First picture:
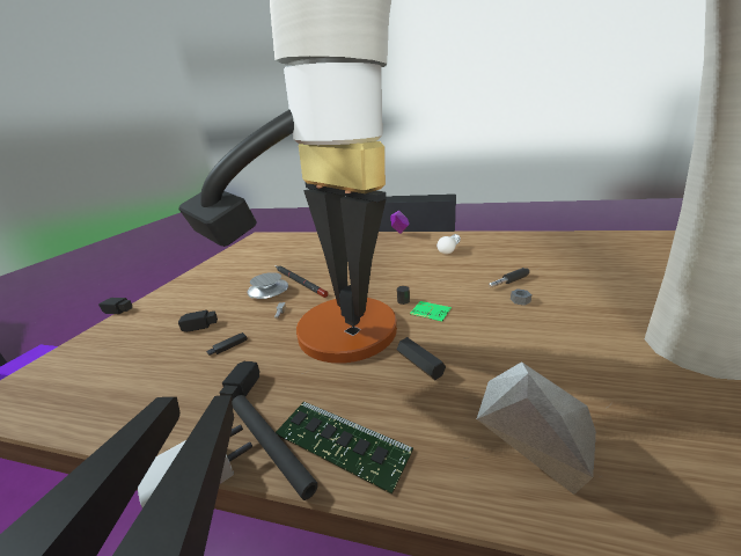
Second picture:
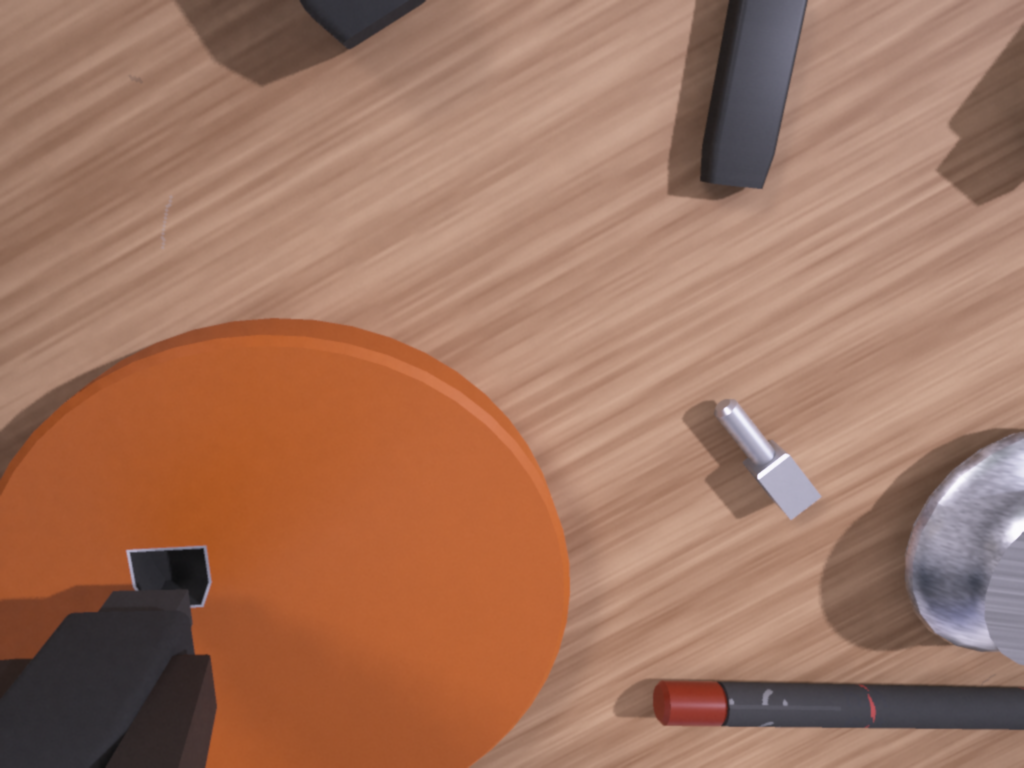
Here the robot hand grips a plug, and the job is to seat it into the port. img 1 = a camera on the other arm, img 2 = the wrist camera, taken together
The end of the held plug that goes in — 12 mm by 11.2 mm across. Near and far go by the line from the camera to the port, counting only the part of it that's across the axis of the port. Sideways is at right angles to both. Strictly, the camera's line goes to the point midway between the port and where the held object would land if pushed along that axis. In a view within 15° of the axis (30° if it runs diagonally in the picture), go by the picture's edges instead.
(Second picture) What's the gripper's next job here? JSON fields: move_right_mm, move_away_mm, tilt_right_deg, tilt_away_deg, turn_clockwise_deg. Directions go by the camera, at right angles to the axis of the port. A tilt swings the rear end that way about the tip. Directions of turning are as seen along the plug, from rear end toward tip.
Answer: {"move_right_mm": -0.7, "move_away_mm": -1.4, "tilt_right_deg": 3, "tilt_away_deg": -2, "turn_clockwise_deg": -1}
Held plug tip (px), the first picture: [353, 322]
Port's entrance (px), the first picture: [353, 330]
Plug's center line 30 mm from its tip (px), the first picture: [351, 296]
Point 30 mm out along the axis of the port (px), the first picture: [349, 305]
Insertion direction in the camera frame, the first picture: [0.08, 0.90, 0.43]
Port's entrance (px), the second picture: [171, 578]
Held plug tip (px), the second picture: [155, 617]
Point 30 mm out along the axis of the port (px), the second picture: [107, 699]
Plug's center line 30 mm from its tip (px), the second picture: [68, 761]
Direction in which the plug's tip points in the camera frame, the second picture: [-0.07, -0.33, 0.94]
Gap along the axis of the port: 0.0092 m
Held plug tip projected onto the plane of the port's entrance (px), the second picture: [172, 586]
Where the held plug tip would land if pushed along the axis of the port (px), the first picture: [354, 329]

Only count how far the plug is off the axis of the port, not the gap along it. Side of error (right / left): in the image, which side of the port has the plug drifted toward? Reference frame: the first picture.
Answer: Right

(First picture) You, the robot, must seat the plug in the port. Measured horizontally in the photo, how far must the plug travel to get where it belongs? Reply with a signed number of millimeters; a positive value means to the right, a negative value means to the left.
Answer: -1.2 mm
